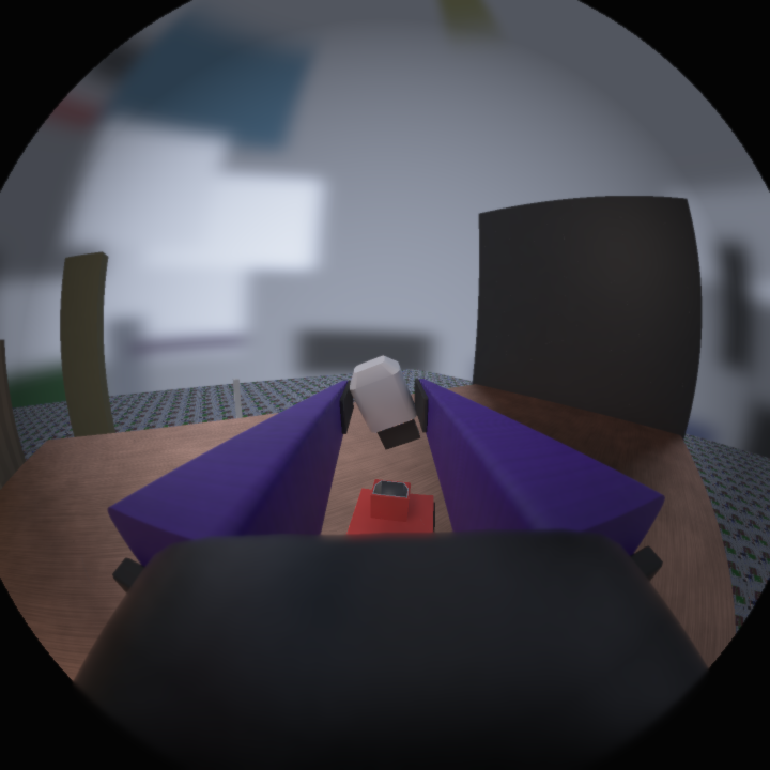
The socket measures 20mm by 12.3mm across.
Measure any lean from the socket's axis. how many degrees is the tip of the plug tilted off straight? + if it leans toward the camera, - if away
-5°

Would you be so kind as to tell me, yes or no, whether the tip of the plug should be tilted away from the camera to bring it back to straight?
No

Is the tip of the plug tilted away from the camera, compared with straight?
Yes

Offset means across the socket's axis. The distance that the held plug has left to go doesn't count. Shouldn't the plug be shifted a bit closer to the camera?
Yes

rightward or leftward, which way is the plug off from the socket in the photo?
rightward

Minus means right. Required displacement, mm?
4.7 mm

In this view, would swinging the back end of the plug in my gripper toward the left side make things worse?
Yes

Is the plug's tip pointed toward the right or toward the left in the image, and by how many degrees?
Toward the right, 23°

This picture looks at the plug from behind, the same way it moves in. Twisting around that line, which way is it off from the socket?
Counterclockwise.
